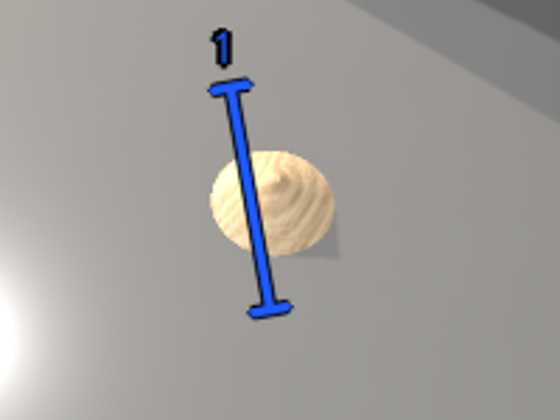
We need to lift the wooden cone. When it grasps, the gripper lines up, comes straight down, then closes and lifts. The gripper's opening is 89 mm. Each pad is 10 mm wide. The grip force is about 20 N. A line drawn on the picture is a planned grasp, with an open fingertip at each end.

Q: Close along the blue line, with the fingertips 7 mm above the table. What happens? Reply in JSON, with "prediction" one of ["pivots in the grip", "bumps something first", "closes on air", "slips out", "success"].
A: {"prediction": "slips out"}
